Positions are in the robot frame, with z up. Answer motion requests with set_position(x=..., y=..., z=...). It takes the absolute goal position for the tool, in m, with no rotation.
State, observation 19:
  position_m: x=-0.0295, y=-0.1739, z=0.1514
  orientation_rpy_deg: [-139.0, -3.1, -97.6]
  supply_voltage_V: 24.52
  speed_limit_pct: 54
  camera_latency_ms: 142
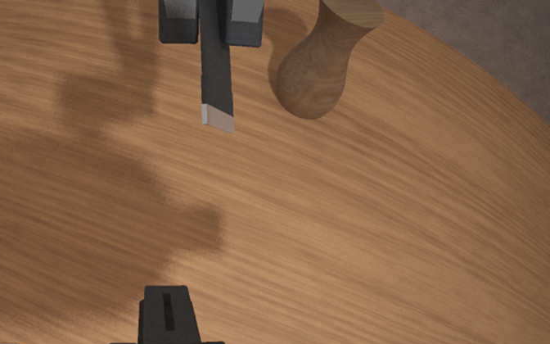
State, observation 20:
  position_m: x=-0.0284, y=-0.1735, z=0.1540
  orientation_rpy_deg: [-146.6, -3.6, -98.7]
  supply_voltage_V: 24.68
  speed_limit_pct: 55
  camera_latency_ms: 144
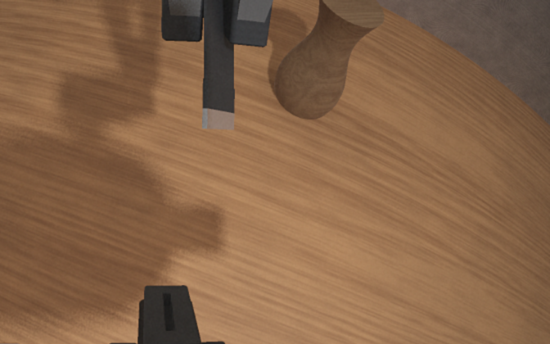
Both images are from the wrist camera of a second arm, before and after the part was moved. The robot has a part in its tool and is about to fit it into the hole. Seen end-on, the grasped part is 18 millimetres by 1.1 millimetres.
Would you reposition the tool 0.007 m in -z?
set_position(x=-0.0284, y=-0.1735, z=0.1470)
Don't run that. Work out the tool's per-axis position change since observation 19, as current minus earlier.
x=0.0011, y=0.0004, z=0.0026
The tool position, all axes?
x=-0.0284, y=-0.1735, z=0.1540
